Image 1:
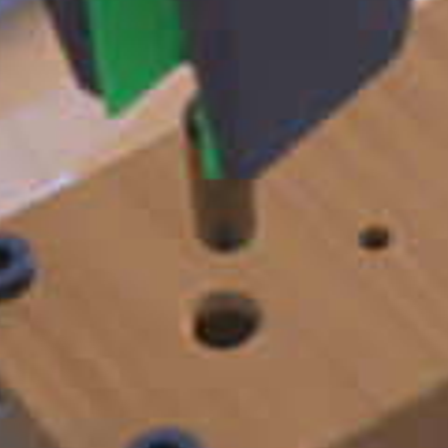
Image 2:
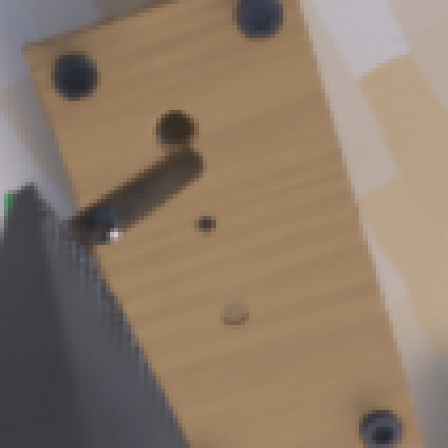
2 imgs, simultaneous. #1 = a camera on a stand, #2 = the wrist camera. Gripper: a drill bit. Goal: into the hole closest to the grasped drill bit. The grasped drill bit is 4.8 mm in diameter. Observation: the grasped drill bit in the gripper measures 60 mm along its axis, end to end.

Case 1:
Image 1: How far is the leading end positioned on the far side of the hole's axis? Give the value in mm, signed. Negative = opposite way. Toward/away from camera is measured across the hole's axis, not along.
1

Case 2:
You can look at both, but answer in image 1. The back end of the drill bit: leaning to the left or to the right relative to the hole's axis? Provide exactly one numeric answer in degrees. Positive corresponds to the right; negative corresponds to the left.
1

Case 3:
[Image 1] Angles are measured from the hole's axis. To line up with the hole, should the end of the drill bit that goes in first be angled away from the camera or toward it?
toward

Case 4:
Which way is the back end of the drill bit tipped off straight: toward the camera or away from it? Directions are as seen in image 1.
The back end is tipped toward the camera.
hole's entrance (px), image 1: [223, 320]
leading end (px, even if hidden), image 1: [225, 225]
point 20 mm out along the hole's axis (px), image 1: [201, 141]
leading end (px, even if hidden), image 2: [187, 163]
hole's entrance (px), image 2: [174, 130]
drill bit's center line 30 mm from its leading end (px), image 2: [86, 233]
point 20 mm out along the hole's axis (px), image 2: [188, 184]
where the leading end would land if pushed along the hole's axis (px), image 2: [181, 139]
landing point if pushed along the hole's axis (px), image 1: [235, 309]

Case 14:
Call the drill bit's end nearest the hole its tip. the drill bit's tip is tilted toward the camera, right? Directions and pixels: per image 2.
no

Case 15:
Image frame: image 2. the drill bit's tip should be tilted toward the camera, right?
yes
